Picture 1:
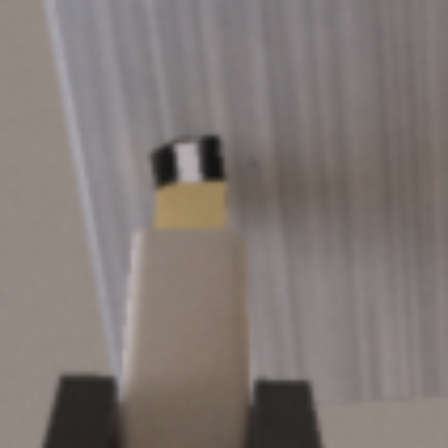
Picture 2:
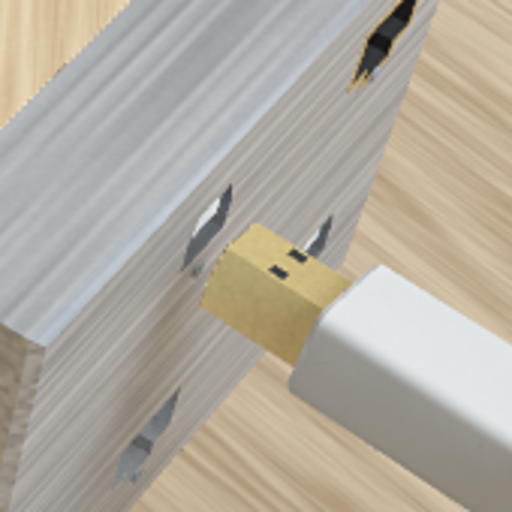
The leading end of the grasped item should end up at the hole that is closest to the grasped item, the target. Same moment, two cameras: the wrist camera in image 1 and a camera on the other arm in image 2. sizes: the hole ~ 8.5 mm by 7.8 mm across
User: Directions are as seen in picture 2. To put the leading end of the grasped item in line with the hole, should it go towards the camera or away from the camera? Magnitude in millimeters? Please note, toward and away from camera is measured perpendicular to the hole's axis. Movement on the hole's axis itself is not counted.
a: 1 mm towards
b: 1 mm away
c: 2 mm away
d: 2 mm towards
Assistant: c
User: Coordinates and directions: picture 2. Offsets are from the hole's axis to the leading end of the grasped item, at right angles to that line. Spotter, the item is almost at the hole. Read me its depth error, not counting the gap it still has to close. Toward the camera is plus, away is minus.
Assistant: +2 mm
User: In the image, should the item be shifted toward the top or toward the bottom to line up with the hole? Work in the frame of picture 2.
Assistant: Toward the top
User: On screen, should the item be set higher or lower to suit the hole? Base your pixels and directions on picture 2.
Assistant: higher
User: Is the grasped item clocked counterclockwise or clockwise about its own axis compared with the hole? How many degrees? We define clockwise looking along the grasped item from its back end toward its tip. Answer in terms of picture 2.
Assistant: 8° clockwise
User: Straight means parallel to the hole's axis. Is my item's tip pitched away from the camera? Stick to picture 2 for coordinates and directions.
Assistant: Yes.
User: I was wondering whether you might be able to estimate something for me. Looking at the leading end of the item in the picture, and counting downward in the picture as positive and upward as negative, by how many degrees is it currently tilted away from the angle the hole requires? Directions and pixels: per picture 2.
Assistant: -3°
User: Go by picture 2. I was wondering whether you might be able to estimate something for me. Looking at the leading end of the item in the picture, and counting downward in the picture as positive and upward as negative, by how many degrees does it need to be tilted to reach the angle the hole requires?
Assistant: +3°
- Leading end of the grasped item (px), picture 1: (190, 211)
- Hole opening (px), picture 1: (188, 173)
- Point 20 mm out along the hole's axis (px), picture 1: (182, 270)
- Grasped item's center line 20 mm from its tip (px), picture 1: (187, 324)
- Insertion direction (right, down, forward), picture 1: [0.02, -0.55, 0.84]
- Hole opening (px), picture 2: (209, 225)
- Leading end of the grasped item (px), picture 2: (229, 260)
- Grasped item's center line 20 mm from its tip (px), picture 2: (400, 370)
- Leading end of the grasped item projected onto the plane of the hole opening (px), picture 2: (195, 240)
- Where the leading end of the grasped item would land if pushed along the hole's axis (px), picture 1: (192, 193)
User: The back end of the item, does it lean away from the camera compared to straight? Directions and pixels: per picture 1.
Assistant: Yes
